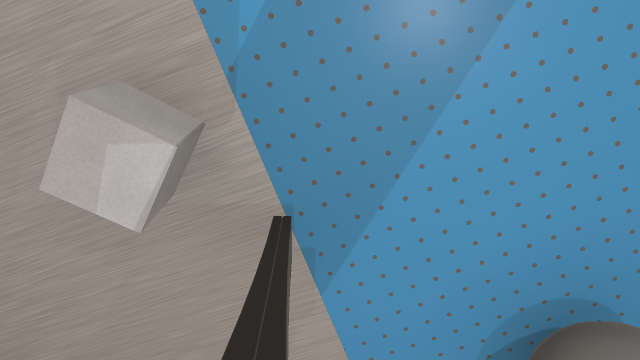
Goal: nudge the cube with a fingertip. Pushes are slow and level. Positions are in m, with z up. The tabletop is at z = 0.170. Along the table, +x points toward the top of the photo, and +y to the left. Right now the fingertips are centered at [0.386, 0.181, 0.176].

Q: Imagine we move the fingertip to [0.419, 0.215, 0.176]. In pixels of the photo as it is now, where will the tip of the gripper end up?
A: [166, 137]

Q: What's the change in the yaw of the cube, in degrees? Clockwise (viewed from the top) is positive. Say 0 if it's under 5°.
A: -28

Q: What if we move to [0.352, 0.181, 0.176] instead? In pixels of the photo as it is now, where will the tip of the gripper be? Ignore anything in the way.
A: [286, 319]

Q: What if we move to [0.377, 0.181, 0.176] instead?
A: [284, 260]
